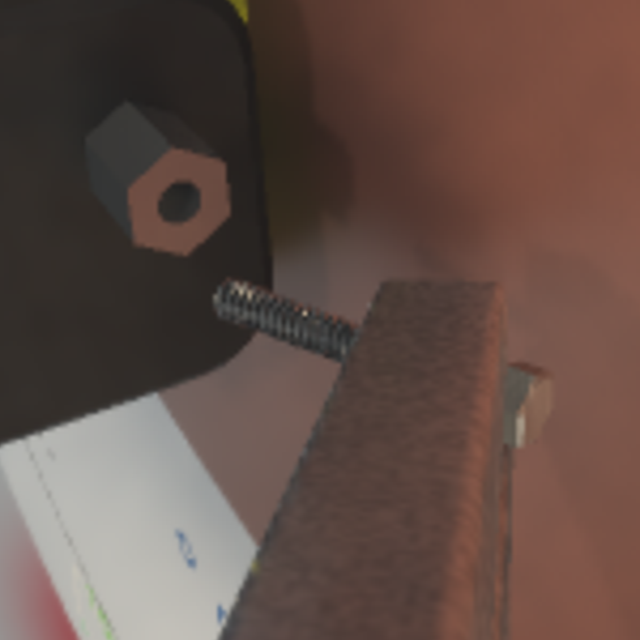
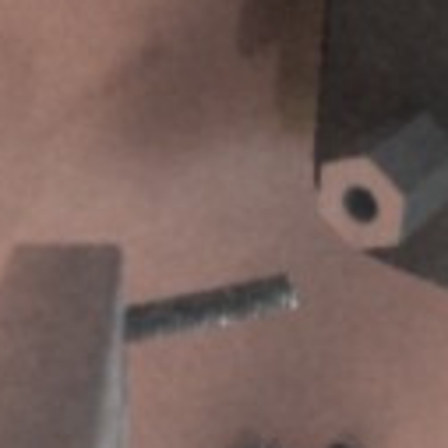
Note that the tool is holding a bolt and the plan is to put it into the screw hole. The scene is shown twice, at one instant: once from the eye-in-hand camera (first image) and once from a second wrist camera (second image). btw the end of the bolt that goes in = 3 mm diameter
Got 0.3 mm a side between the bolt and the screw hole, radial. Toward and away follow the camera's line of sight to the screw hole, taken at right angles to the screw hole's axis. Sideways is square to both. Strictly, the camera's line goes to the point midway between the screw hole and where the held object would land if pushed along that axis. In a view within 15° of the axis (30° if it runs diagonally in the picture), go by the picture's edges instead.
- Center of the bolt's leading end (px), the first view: (226, 297)
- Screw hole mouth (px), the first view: (179, 202)
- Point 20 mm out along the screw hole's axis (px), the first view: (294, 323)
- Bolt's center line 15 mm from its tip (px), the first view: (413, 366)
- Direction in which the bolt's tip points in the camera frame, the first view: [-0.91, -0.24, 0.34]
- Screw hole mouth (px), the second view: (360, 204)
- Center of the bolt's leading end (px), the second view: (289, 291)
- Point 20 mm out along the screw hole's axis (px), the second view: (218, 315)
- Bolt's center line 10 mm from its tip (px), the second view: (167, 317)
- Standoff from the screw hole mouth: 14.3 mm
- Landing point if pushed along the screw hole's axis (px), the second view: (384, 212)
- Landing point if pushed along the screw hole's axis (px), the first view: (151, 212)

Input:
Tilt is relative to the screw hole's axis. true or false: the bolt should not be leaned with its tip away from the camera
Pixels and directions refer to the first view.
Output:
false

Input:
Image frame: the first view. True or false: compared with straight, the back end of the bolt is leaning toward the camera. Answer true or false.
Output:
false
